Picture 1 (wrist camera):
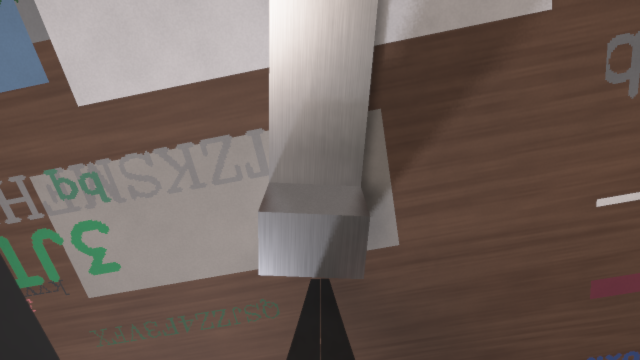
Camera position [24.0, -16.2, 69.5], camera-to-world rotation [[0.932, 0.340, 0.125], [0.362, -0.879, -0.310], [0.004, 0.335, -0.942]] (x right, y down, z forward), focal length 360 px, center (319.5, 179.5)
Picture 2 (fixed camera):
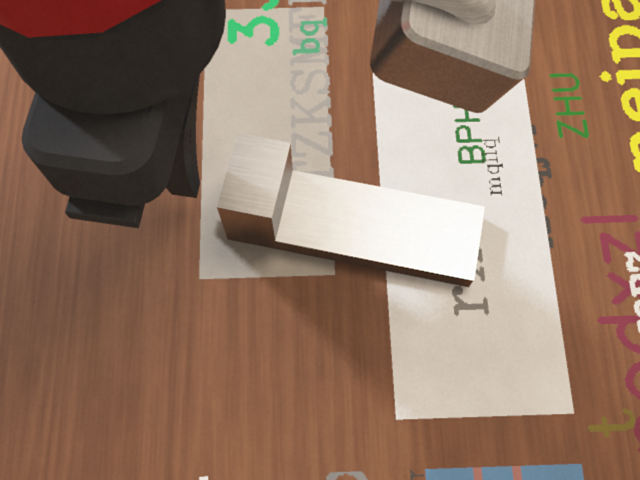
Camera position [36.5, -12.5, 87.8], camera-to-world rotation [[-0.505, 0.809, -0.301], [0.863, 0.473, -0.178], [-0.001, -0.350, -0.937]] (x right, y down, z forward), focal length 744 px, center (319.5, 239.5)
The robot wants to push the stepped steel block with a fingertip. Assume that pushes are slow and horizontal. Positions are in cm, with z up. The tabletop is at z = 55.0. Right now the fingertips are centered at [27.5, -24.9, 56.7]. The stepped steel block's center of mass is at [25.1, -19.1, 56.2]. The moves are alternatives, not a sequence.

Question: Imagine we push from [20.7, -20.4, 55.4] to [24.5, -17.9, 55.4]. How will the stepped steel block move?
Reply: It slides, and turns clockwise by about 20° (seen from above).

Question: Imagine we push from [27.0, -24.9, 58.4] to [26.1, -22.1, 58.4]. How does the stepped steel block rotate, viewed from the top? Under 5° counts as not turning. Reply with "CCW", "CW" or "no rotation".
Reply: no rotation

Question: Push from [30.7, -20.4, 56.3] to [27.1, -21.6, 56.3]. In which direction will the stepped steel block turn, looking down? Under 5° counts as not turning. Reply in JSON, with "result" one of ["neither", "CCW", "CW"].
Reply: {"result": "CW"}

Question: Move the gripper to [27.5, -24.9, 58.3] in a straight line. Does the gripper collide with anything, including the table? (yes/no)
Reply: no

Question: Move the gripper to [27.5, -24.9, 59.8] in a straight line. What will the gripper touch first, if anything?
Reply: Nothing

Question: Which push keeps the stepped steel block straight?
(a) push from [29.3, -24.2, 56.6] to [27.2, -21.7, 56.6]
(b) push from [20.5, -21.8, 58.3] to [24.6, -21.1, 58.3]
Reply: (a)

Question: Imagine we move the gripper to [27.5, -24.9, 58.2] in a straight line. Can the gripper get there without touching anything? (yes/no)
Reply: yes
